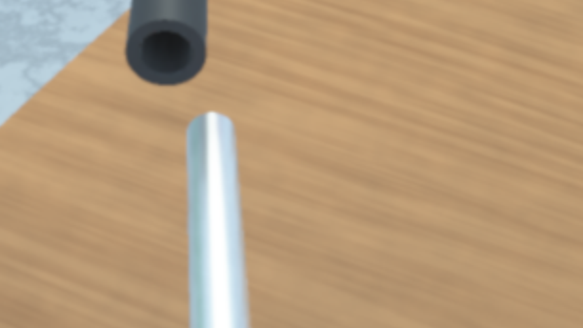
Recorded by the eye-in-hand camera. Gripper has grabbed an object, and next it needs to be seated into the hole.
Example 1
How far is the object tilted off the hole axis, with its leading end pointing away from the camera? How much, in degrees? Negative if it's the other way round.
+5

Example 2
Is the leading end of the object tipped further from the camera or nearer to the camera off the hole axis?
further

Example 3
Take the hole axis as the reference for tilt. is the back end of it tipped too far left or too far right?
right

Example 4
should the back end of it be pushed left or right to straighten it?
left

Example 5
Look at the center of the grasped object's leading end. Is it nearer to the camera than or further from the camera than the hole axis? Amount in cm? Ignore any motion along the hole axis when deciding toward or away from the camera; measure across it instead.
1.70 cm further

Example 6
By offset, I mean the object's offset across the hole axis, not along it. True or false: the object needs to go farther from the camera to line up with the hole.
False

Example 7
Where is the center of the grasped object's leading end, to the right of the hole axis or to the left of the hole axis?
right
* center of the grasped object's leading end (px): (211, 133)
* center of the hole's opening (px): (165, 53)
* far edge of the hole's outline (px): (165, 74)
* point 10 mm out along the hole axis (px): (163, 87)
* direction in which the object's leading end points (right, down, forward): [-0.02, -0.62, 0.78]
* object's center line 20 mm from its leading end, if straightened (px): (210, 207)
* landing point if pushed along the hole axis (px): (211, 128)
